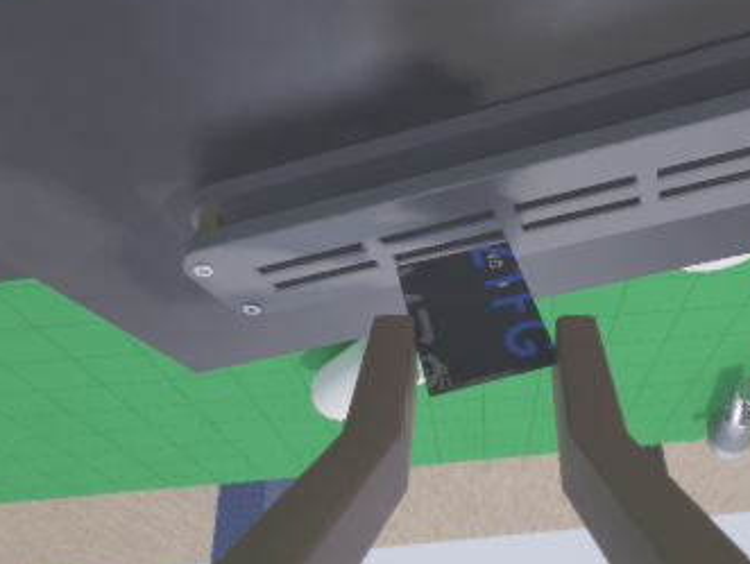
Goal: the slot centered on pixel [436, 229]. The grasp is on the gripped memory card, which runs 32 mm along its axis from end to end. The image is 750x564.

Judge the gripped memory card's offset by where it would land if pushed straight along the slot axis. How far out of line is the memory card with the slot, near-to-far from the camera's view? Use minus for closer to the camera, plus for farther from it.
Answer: +4 mm
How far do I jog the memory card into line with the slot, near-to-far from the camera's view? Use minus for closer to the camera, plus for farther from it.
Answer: -4 mm
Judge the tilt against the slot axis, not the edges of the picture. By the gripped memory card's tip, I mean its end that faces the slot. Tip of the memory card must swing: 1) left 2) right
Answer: 2
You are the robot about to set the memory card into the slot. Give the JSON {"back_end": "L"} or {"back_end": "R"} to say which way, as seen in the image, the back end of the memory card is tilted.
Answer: {"back_end": "R"}
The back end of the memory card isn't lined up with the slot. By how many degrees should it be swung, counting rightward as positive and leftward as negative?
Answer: -10°
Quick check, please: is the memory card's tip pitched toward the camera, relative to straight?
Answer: No
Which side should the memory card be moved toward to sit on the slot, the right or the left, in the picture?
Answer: left
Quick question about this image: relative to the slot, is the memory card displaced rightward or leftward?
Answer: It's displaced rightward.
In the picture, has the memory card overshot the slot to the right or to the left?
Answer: It has overshot to the right.
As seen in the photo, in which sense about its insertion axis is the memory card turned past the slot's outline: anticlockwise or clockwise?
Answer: clockwise
